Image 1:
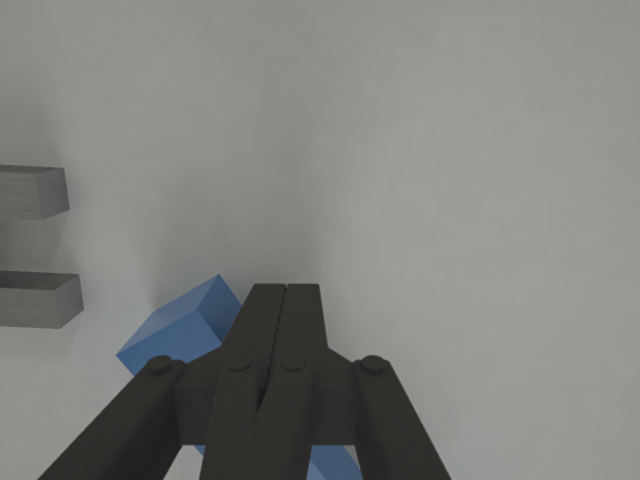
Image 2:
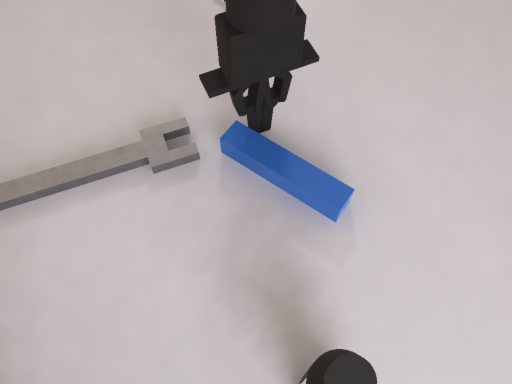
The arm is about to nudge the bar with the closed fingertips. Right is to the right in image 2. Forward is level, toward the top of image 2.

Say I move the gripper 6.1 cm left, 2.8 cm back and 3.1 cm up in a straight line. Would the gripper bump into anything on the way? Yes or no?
Yes
